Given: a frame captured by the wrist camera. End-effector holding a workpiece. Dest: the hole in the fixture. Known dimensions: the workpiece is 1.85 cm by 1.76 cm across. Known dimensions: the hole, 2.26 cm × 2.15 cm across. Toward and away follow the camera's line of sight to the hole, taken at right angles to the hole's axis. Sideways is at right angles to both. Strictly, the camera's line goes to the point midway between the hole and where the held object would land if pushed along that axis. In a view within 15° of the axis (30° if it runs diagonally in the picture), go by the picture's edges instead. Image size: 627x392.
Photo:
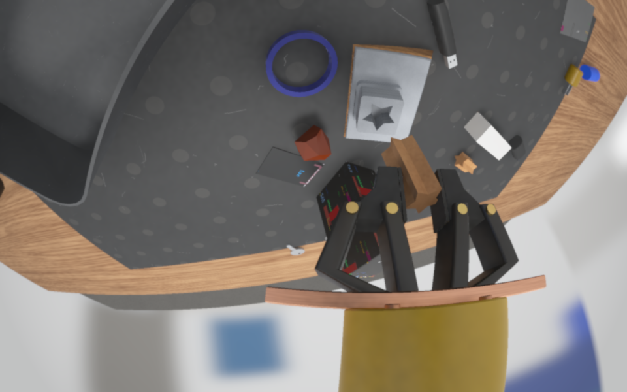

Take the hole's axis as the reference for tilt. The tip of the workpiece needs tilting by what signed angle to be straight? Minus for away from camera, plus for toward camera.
-5°
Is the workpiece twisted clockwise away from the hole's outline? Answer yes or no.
No
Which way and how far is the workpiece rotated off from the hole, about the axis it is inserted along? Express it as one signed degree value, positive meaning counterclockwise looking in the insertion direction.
+5°
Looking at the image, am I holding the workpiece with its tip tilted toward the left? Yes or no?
Yes
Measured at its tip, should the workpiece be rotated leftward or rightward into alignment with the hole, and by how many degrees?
Rightward, 11°
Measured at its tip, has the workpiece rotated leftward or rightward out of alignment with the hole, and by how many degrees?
Leftward, 11°
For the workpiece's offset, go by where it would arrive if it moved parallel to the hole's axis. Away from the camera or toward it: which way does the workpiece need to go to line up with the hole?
away
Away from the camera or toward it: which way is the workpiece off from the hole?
toward
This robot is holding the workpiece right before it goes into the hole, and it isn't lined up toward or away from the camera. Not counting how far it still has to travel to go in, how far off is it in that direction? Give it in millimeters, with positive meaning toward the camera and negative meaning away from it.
+8.7 mm
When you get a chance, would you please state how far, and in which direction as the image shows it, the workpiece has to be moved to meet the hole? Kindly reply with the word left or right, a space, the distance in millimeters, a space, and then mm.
left 6.9 mm
